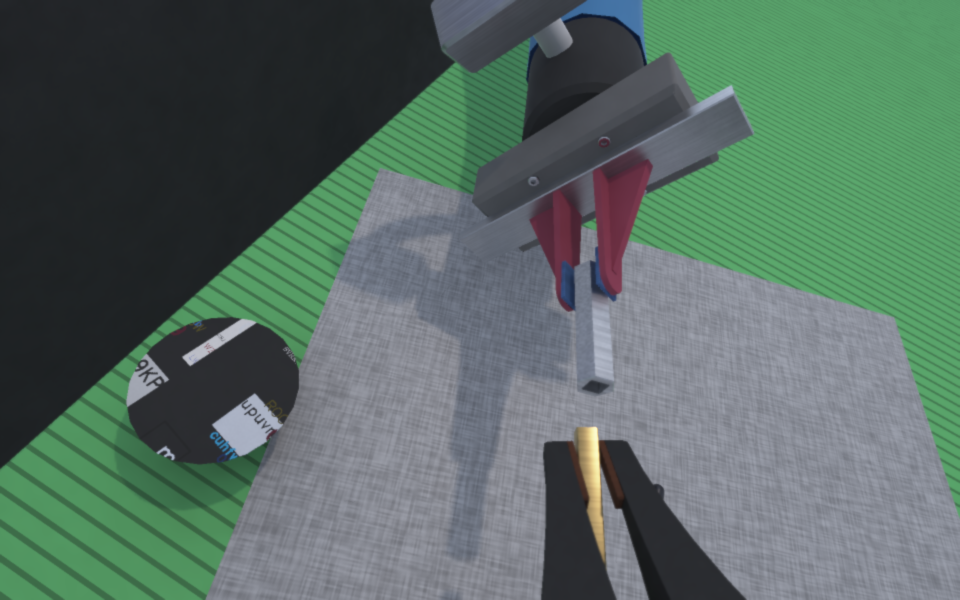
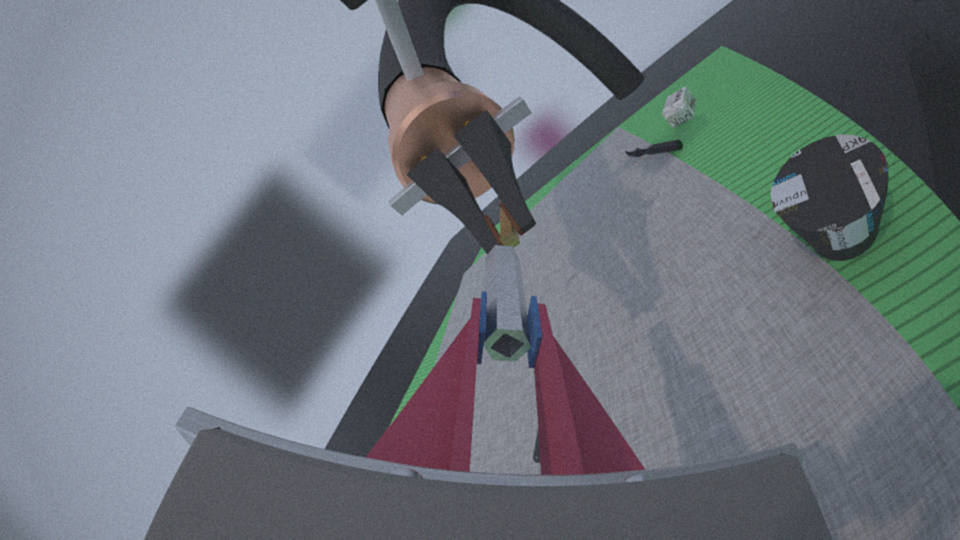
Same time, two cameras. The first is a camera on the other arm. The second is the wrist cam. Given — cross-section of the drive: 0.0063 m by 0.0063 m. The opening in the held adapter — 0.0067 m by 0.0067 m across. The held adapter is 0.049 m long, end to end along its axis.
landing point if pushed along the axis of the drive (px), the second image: [502, 245]
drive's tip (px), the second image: [510, 241]
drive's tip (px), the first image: [585, 430]

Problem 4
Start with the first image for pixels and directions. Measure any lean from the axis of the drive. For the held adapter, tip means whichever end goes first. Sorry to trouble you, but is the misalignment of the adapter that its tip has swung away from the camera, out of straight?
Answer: No

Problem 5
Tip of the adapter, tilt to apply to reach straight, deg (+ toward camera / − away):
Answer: -6°

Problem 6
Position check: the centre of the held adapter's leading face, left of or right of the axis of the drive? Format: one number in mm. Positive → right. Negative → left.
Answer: 3.7

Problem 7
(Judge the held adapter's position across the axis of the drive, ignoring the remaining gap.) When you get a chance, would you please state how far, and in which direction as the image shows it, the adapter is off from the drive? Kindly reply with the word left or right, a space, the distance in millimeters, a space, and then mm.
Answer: right 3.7 mm
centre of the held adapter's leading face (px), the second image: [502, 258]
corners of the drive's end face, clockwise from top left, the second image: [499, 239], [512, 231], [520, 243], [507, 251]
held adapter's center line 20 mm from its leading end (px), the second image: [504, 287]
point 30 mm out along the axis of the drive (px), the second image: [512, 271]
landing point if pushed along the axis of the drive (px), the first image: [598, 431]
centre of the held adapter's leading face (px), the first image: [595, 387]

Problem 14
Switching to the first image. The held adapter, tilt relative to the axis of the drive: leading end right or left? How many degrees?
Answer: 1° left
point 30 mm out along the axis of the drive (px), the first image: [581, 343]
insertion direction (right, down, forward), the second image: [0.05, -0.41, 0.91]

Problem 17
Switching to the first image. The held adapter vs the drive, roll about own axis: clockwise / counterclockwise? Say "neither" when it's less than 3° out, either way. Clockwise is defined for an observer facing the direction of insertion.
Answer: counterclockwise
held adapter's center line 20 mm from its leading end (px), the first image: [593, 335]
